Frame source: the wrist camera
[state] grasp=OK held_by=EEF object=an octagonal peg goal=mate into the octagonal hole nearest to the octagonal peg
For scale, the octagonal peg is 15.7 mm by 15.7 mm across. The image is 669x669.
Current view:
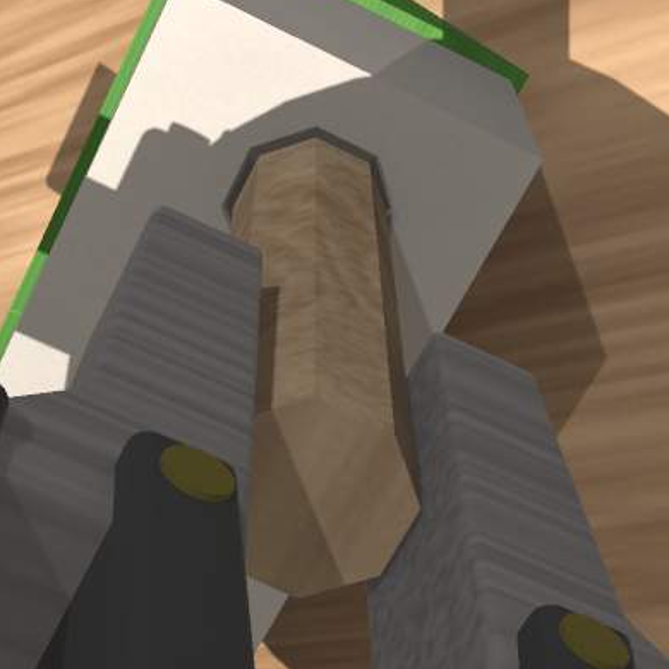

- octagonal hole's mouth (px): [309, 212]
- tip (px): [310, 211]
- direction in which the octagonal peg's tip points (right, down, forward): [0.03, -0.41, 0.91]
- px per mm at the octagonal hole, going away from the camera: 8.6
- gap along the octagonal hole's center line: 0.2 mm
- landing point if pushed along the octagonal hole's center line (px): [310, 211]
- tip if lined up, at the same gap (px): [309, 213]
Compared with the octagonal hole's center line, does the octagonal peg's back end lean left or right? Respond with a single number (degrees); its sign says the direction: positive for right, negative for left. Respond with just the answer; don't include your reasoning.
0
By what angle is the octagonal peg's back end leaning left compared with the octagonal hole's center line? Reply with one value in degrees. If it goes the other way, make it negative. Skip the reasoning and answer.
0
